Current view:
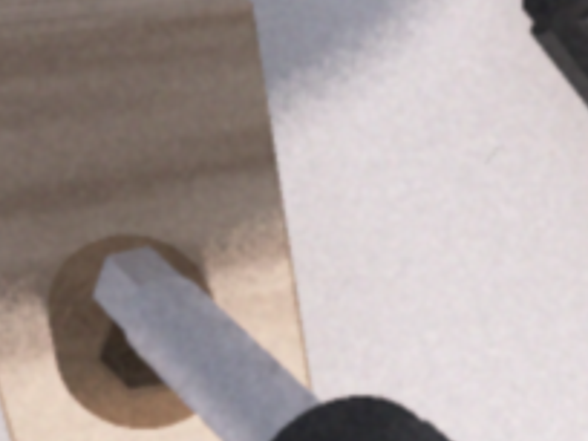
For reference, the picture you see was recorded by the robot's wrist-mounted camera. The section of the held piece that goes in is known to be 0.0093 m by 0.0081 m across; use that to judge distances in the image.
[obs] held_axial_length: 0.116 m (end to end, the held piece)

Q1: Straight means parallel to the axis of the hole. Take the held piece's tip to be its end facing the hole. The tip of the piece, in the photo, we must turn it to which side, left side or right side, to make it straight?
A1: right
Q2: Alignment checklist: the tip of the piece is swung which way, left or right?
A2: left
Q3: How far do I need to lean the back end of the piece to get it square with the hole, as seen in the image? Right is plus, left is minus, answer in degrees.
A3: -14°
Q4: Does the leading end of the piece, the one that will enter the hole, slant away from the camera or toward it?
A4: toward
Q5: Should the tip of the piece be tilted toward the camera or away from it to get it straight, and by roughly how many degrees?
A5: Away from the camera, 3°
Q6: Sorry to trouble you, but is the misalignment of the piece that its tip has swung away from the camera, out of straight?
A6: No
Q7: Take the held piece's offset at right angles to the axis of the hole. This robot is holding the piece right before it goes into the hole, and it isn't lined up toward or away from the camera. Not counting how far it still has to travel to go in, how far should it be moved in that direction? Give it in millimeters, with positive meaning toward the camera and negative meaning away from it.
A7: -9.8 mm
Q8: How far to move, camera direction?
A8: 9.8 mm away from the camera.
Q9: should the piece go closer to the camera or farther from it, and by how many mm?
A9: farther from the camera, 9.8 mm
